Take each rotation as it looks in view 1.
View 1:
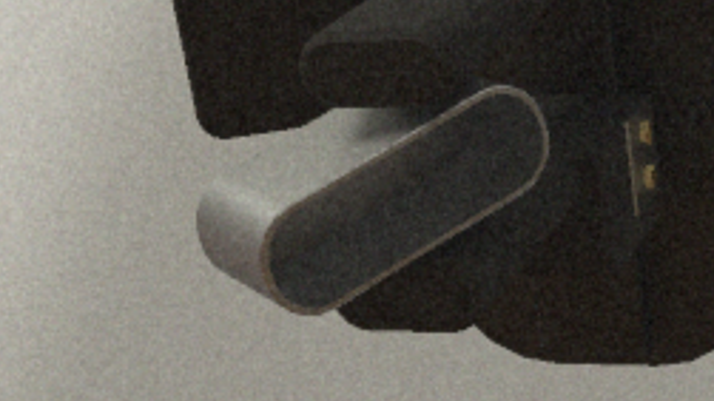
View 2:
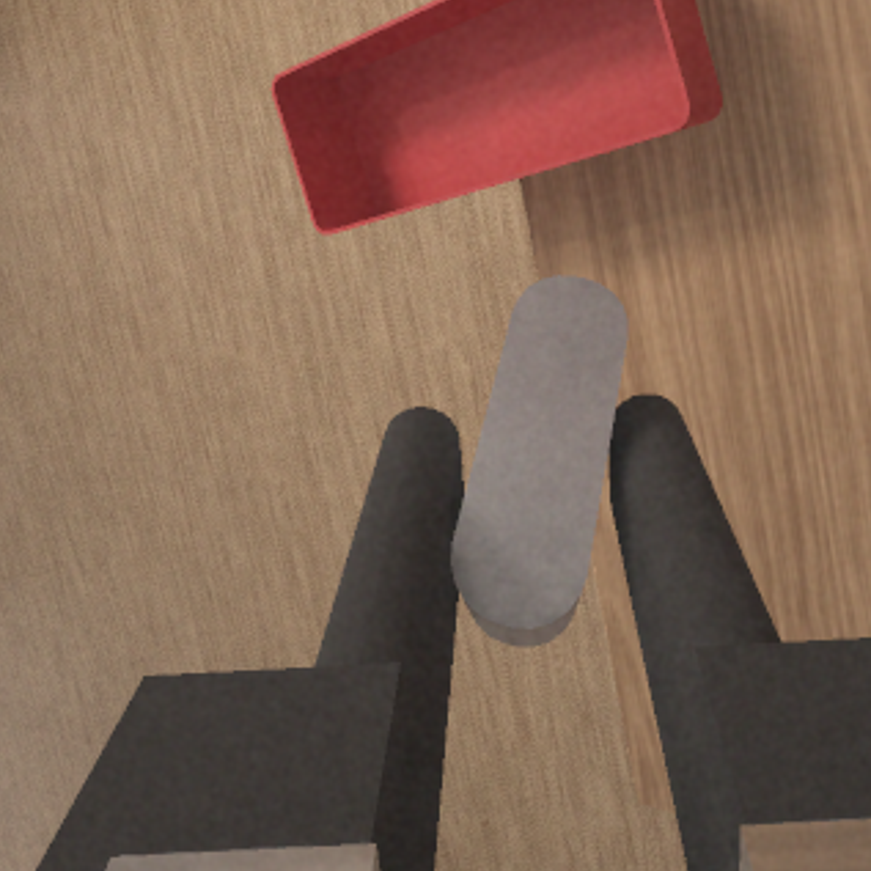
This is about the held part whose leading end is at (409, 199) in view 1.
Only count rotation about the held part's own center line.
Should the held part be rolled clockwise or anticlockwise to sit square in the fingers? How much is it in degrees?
clockwise, 16 degrees
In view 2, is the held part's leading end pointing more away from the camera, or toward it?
away
